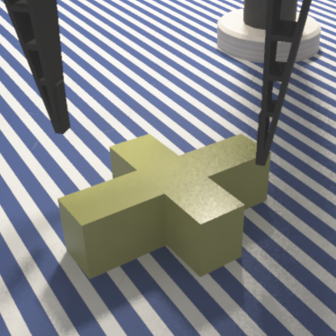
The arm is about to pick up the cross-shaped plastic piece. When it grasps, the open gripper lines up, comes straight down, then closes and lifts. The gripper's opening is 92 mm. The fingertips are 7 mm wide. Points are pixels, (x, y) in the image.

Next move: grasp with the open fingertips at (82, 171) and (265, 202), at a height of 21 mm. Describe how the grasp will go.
It's held firmly, and lifts cleanly.
